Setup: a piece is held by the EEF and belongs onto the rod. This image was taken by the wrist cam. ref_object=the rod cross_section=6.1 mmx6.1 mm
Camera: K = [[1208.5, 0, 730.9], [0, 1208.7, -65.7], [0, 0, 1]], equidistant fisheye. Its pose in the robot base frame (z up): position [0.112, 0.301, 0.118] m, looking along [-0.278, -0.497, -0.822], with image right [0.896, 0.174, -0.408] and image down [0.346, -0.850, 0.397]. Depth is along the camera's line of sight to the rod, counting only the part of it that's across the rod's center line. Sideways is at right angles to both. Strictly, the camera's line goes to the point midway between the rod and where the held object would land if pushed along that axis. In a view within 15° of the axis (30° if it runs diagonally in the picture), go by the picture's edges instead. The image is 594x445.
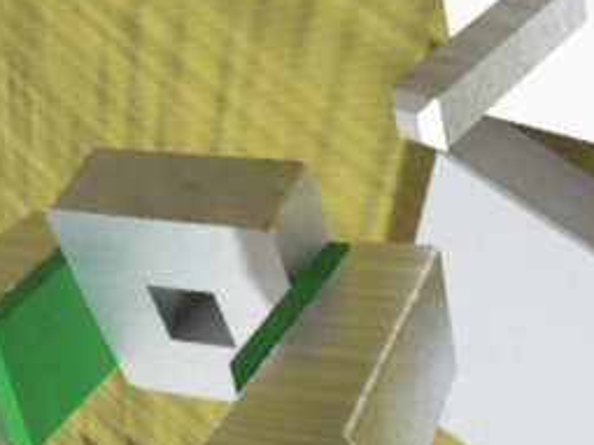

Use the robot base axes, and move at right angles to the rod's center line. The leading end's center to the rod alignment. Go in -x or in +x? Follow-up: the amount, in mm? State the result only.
+x, 1 mm
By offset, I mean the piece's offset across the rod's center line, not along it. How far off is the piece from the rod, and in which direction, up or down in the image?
2 mm up
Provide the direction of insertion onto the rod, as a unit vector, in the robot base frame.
[0.00, 0.00, -1.00]
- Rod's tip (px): (408, 125)
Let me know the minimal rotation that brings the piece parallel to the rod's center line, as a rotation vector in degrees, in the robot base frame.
[1, -20, 0]
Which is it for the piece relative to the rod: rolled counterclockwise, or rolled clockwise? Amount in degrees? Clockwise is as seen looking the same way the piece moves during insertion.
0°
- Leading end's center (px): (229, 248)
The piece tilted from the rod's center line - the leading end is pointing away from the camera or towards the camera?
Away
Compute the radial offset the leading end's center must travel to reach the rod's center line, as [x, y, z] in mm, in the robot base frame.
[0.7, -2.6, 0.0]
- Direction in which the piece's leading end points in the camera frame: [0.07, -0.48, 0.88]
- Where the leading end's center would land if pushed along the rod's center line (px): (403, 102)
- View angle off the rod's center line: 52°
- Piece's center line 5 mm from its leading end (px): (207, 287)
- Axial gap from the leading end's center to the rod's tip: 26 mm
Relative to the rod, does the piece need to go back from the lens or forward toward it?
Back from the lens, 2 mm.
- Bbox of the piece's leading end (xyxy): [89, 144, 369, 343]
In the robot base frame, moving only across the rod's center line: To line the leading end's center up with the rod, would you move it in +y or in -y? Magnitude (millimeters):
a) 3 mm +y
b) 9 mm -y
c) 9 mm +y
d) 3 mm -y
d
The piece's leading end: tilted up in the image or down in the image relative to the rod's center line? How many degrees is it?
Up, 16°
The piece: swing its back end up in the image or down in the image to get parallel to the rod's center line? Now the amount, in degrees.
Up, 16°
